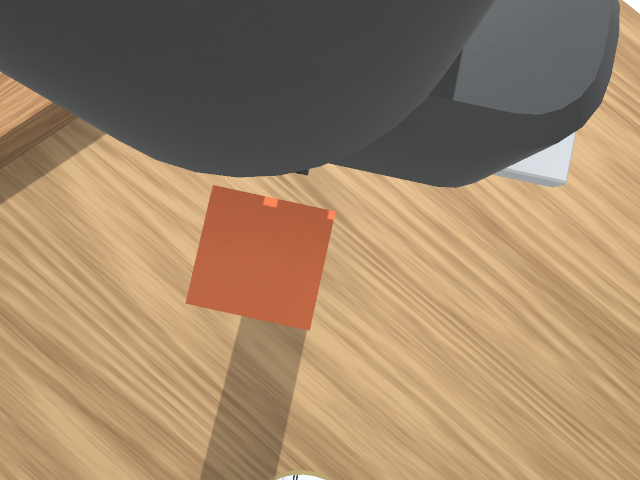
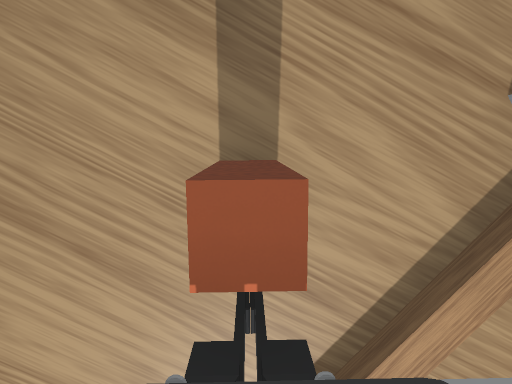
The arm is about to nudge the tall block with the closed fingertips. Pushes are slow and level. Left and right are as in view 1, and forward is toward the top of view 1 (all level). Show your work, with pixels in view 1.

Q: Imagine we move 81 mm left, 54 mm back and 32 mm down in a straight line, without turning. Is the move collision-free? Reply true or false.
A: Path of the gripper's tip: (297, 160) to (127, 292)
Height above the table: 71 mm to 39 mm
After 19 mm, a finger hits the tall block at (238, 191).
Answer: false
